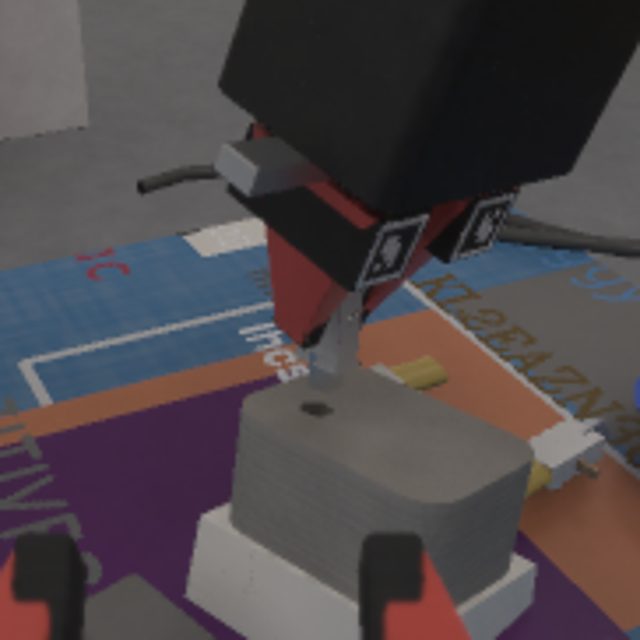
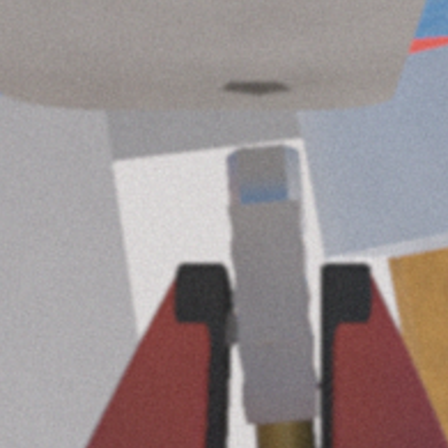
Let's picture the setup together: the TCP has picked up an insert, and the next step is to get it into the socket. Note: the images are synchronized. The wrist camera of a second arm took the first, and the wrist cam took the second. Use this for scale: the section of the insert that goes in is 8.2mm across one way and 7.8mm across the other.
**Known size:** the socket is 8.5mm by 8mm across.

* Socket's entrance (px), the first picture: (316, 408)
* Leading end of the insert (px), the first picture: (323, 384)
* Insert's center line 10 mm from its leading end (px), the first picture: (326, 345)
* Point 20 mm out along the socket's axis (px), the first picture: (327, 329)
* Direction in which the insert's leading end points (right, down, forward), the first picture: [-0.05, 0.89, 0.44]
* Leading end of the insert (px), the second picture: (261, 149)
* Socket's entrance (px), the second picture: (255, 88)
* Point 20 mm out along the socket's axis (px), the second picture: (253, 269)
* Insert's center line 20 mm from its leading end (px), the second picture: (277, 337)
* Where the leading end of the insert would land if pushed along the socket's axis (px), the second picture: (262, 84)
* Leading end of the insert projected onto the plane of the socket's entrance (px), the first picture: (319, 412)

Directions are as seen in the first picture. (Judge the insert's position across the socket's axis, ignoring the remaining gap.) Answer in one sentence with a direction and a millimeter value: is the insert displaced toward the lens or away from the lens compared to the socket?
It is displaced 1.8 mm toward the lens.

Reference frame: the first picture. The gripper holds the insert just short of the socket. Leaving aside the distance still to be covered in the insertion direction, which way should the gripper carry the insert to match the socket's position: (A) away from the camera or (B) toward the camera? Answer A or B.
A

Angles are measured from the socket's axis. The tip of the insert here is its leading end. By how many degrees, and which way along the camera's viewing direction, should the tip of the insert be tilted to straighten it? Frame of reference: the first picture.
4.2° toward the camera

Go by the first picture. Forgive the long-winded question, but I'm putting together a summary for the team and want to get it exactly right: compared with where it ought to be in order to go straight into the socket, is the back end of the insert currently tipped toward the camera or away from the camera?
Toward

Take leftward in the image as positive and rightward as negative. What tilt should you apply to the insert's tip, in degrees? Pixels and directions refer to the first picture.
3.4°

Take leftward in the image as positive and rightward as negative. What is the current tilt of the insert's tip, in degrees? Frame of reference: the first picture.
-3.4°

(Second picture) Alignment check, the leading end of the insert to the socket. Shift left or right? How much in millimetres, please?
0.7 mm left

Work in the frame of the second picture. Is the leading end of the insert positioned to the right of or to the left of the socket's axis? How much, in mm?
0.7 mm right
